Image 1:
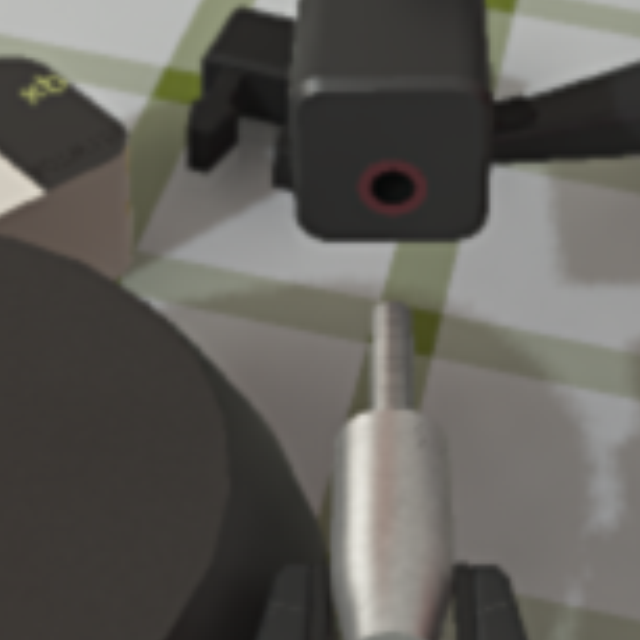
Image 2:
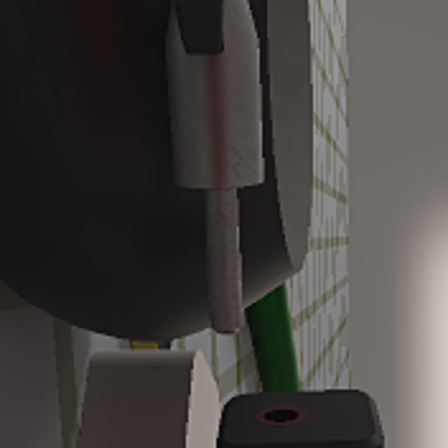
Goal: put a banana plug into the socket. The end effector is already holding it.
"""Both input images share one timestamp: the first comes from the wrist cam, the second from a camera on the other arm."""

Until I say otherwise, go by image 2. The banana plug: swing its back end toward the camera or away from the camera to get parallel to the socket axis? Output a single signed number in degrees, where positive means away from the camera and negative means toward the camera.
0
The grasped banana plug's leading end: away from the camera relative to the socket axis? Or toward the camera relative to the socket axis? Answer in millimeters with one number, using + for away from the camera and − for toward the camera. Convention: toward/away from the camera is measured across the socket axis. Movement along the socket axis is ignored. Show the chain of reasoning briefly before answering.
Image 2: tip at (227, 331), socket at (281, 415)
Image 1: tip at (392, 311), socket at (392, 187)
Let g be the gap along the axis, d the offset away from image 2's camera, and s the offset to the right in image 2
s ≈ -6.2 mm
In image 2 it looks 10.8 mm out along the axis: 0.93 g + 0.37 d + 0.01 s = 10.8
In image 1 it looks 0.0 mm across the axis (right is positive): -1.0 d - 0.07 s = 0.0
Solving: g = 11.5 mm, d = 0.4 mm
So: 0.4
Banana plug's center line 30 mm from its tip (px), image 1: (392, 556)
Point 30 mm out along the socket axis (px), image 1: (390, 407)
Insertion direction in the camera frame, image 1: [0.02, -0.70, 0.71]
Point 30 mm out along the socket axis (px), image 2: (269, 175)
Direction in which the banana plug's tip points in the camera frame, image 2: [0.02, 0.92, 0.39]
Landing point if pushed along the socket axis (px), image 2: (233, 417)
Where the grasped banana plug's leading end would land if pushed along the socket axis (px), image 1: (392, 234)
